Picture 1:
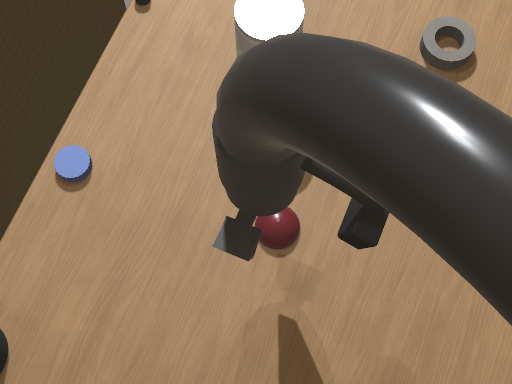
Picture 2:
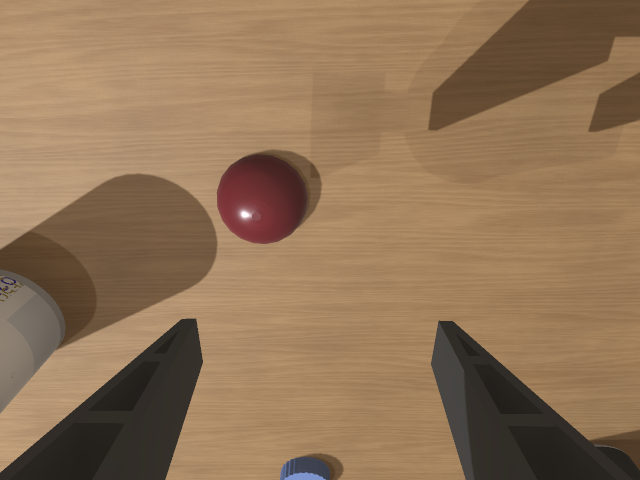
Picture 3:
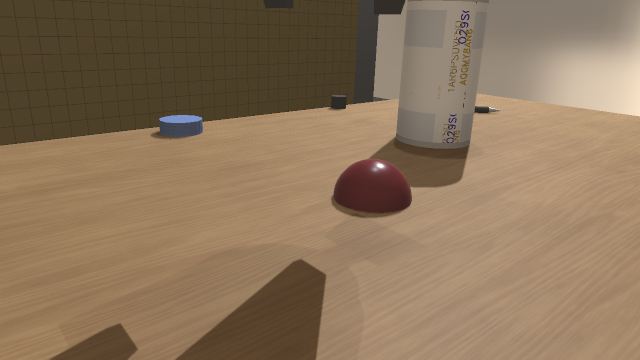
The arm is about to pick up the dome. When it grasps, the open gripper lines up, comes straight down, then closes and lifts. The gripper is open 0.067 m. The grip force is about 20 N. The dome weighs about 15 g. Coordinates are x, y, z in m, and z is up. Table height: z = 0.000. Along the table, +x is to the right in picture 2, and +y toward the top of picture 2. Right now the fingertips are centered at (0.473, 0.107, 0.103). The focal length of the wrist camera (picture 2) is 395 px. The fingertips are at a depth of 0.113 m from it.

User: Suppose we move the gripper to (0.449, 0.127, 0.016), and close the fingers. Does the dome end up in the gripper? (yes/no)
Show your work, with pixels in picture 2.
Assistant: Open fingertips: (193, 180) and (338, 182)
Their height above the table: 0.016 m
Way in: clear.
The fingers overlap it by 0.006 m from their tips.
They meet a corner or a slope.
That's too steep for friction to hold.
Answer: no

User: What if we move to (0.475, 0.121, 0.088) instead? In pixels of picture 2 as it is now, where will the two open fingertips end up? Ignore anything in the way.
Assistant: (211, 272) and (431, 274)

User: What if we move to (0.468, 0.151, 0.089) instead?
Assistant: (174, 177) and (423, 180)

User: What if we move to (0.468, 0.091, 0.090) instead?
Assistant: (202, 352) and (403, 354)

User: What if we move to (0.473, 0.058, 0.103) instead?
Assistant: (219, 454) and (416, 456)

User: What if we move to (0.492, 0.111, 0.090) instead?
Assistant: (270, 304) and (486, 306)

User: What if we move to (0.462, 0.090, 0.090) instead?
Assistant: (183, 355) and (383, 357)

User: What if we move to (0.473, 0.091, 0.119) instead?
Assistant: (191, 429) and (442, 431)
